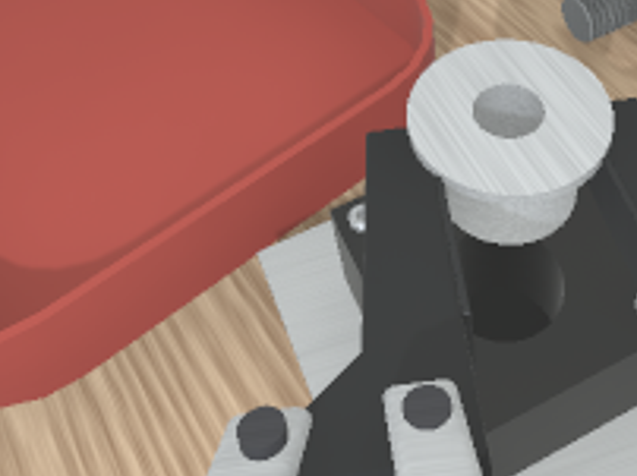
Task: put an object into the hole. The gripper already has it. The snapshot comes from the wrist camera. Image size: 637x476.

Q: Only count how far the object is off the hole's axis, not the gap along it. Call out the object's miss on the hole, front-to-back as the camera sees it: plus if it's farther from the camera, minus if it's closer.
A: -2.6 mm
